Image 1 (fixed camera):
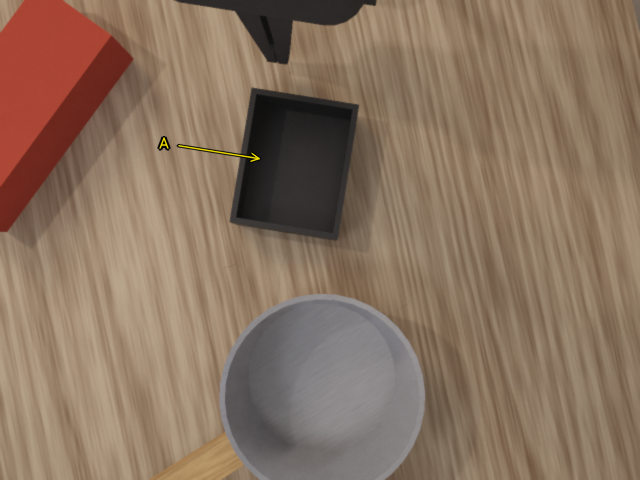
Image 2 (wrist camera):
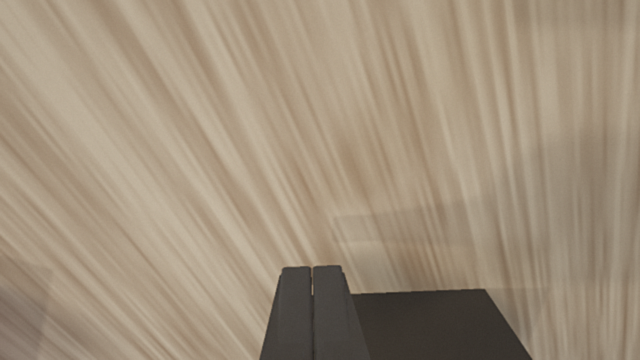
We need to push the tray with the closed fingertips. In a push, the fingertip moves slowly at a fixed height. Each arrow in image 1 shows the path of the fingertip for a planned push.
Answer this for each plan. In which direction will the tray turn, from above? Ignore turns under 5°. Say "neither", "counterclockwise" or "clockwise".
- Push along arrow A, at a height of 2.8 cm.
neither
